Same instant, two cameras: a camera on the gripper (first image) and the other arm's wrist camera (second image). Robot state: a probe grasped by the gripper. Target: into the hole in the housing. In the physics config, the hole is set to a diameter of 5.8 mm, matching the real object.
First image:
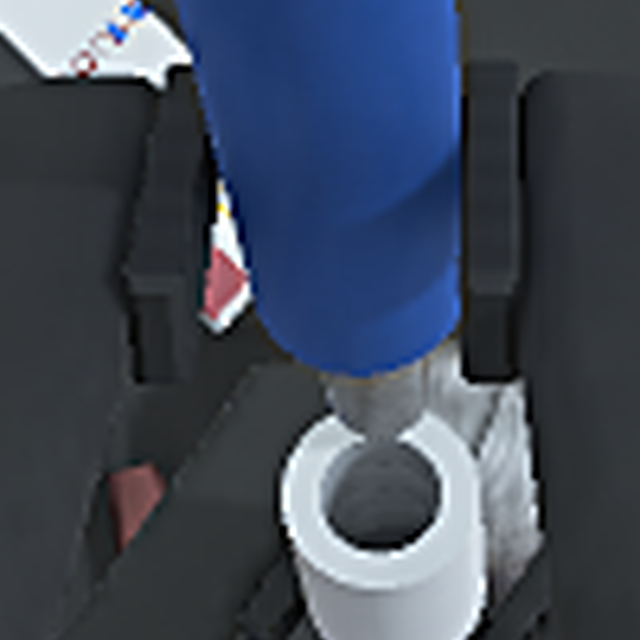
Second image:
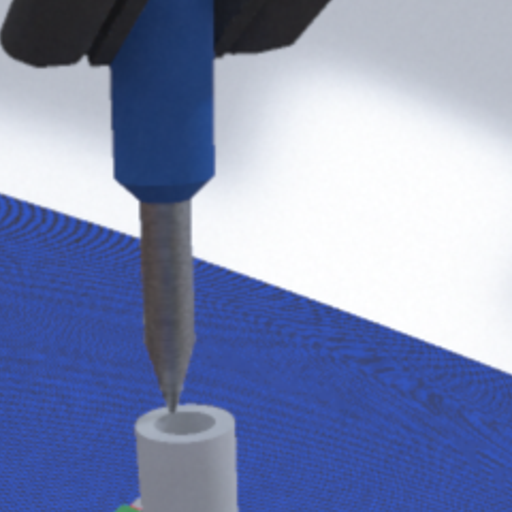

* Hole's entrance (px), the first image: (380, 494)
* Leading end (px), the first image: (386, 434)
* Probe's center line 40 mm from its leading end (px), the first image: (333, 99)
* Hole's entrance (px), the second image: (184, 422)
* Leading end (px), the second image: (172, 411)
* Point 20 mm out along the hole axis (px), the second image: (174, 209)
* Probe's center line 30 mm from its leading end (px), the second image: (162, 92)
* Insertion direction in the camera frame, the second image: [0.02, 0.89, 0.45]
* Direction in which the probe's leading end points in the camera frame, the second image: [0.00, 0.88, 0.47]
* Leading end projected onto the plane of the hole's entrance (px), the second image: (172, 412)
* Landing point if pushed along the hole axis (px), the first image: (386, 435)
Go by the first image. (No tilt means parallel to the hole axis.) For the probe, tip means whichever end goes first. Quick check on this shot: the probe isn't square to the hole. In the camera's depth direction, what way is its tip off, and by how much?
Away from the camera, 2°
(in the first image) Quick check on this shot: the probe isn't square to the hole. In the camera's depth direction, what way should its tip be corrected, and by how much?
Toward the camera, 2°
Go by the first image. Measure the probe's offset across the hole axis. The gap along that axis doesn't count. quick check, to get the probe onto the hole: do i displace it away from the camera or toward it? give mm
toward the camera, 3 mm
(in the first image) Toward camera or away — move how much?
3 mm toward the camera.
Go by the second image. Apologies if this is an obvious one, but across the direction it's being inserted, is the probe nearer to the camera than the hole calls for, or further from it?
further
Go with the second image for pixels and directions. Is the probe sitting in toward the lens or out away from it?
out
